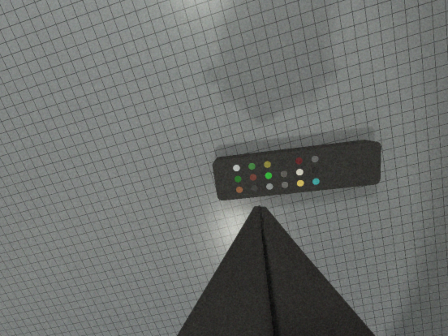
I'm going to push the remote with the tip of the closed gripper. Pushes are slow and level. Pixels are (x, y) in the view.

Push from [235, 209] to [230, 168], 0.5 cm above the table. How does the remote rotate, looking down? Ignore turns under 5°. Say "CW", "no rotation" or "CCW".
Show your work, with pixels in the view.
In the view, it goes mostly up.
The center of mass is at [293, 170].
The push's line passes left of the center of mass.
Pushing up, left of the center of mass, turns it clockwise.
Answer: CW
